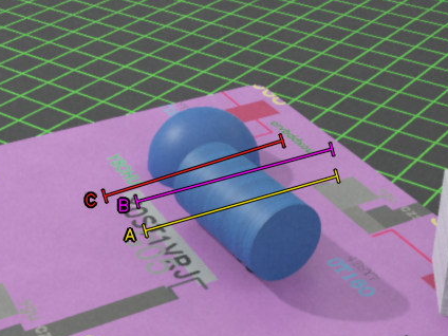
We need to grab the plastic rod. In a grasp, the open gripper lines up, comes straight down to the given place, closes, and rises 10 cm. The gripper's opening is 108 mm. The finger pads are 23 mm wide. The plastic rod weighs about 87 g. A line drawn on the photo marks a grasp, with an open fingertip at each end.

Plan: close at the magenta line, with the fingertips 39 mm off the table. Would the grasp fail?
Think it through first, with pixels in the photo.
Open fingertips: (136, 201) and (331, 149)
Way in: clear.
The fingers overlap it by 2 mm from their tips.
They meet a corner or a slope.
That's too steep for friction to hold.
Answer: Yes.
